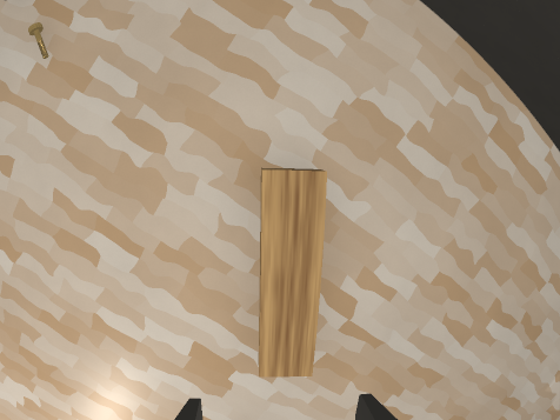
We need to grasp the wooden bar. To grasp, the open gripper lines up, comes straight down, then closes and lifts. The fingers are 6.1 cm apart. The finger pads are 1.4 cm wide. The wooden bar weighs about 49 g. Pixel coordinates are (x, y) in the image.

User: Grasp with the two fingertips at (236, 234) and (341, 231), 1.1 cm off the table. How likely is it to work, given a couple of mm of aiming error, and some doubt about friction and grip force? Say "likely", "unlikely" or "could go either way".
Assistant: likely
